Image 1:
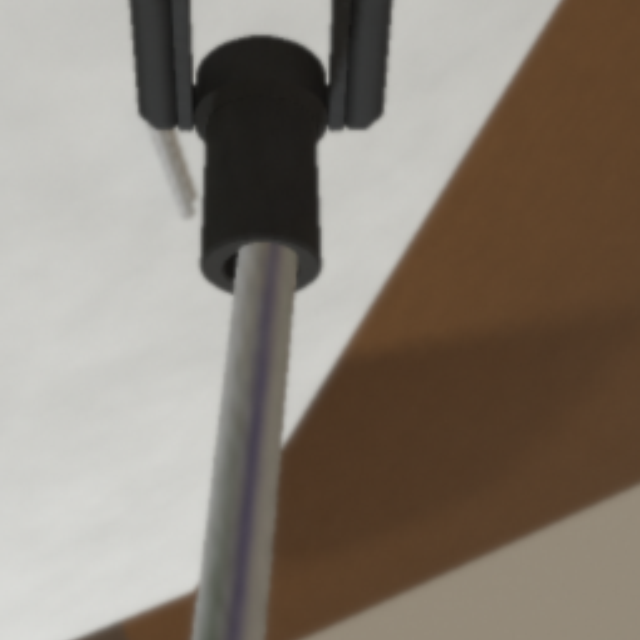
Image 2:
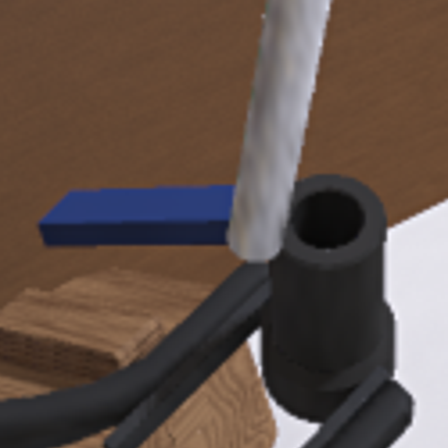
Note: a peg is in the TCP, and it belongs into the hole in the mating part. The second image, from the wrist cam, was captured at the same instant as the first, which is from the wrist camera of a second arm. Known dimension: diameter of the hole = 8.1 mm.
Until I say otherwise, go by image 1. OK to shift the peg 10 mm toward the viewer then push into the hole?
Not yet. That move goes the wrong way. Tilt the peg's back end 6° to the right and 6° toward the viewer, pivoting on its tip. Shift the peg 10 mm away from the viewer. Then slide it straight in.
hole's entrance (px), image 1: [261, 269]
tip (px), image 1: [268, 255]
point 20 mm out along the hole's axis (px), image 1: [261, 448]
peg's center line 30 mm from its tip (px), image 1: [234, 577]
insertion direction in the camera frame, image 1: [0.00, -0.76, 0.65]
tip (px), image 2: [255, 238]
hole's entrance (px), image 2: [327, 217]
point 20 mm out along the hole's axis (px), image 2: [326, 93]
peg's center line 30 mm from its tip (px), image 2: [291, 40]
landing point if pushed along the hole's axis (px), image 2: [256, 264]
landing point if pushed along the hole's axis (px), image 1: [267, 220]
